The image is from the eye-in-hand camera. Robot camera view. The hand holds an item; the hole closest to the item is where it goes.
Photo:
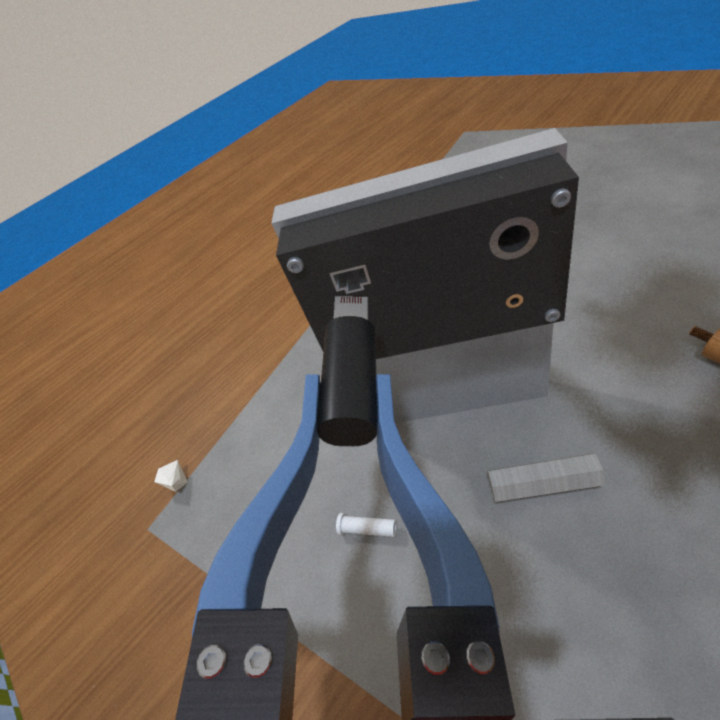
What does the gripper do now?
Swing the item's tail end 2 degrees to the right, pivoting on its leading end. Turn it 16 degrees anticlockwise, as seen from its tail end. Move the item 1.8 mm nearer to the camera. Then guide it straight in.
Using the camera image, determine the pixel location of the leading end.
(351,303)
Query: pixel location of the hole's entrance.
(350,278)
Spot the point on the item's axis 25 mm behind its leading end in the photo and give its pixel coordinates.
(349,351)
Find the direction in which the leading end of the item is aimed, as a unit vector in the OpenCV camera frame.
[0.01, -0.72, 0.69]
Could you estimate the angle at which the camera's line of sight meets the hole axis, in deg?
37
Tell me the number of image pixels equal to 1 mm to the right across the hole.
2.6
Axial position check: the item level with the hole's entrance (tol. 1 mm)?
No
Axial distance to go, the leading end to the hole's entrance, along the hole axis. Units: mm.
12.7 mm
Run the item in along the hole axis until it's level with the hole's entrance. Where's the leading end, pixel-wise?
(350,282)
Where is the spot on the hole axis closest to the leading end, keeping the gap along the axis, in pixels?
(351,299)
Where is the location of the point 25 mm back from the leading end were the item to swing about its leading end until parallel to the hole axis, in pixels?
(352,352)
